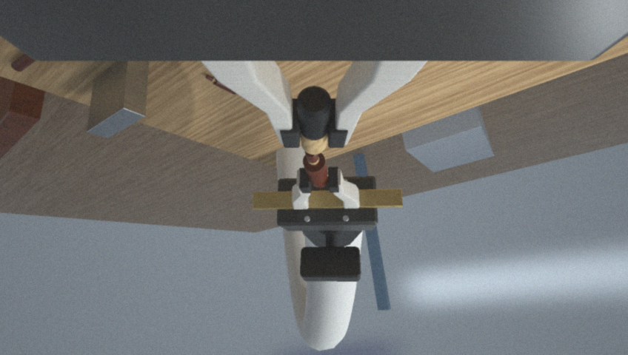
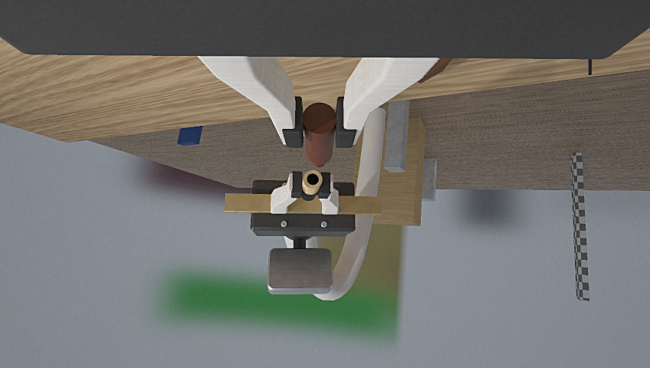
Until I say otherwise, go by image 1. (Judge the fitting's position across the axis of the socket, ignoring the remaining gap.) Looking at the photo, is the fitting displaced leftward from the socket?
Yes

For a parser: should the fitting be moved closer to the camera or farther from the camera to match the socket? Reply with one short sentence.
It should be moved closer to the camera.

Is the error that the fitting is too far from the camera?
Yes

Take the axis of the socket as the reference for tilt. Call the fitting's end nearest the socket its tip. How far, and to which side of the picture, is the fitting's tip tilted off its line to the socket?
6° to the left

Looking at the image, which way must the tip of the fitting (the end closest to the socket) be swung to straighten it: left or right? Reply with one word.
right

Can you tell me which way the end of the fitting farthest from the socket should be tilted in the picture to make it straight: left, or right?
Left
